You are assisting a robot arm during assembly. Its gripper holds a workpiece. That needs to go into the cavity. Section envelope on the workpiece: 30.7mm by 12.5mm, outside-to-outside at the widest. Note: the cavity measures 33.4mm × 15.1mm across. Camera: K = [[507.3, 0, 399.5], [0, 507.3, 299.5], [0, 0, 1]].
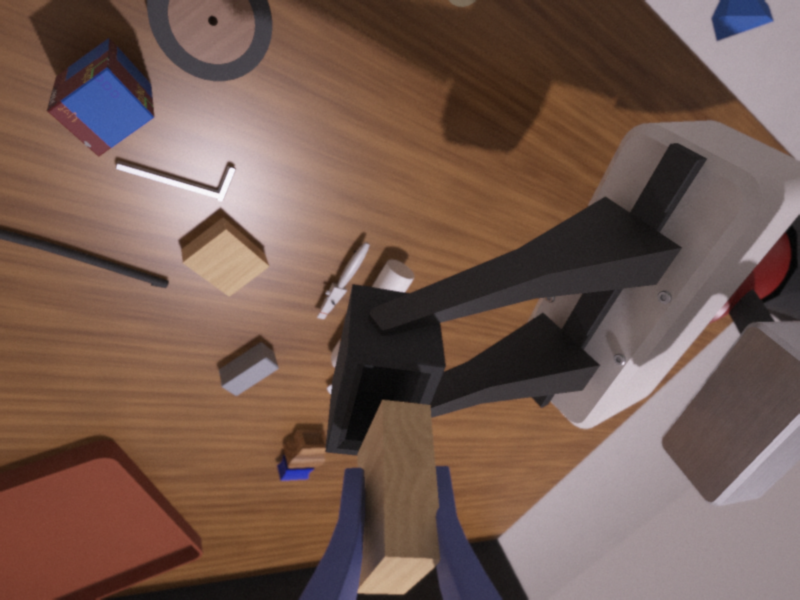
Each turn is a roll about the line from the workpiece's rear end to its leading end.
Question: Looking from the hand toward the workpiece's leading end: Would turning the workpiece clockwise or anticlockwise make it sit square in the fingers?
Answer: anticlockwise
